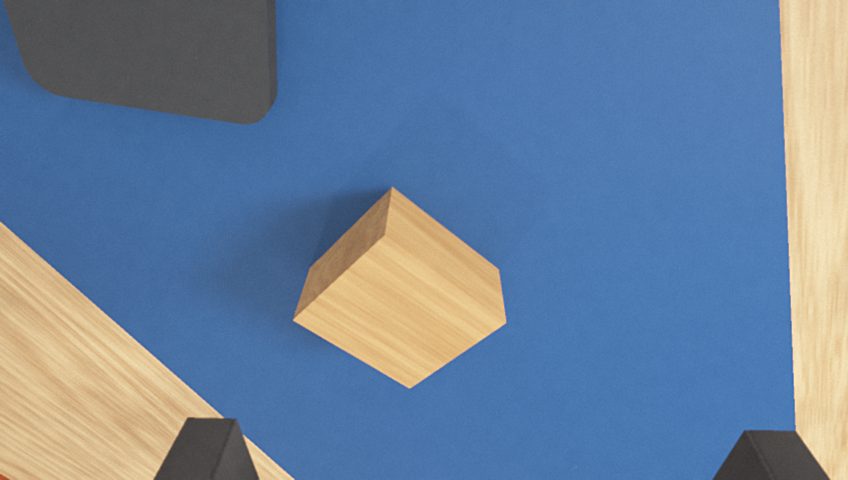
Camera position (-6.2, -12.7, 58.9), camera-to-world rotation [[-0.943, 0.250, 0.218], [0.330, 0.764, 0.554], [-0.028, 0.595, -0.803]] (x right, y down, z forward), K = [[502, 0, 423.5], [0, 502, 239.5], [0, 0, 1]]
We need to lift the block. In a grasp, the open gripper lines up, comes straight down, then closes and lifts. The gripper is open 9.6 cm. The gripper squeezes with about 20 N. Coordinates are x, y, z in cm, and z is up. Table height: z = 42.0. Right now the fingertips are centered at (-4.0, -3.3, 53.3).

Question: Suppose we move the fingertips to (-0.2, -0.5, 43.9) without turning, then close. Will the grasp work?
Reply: Yes.

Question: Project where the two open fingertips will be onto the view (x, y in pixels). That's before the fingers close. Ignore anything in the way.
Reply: (275, 283) and (514, 286)

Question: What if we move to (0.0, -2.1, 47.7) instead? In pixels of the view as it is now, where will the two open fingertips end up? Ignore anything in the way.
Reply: (215, 327) and (510, 333)

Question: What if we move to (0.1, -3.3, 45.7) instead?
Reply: (214, 262) and (493, 266)
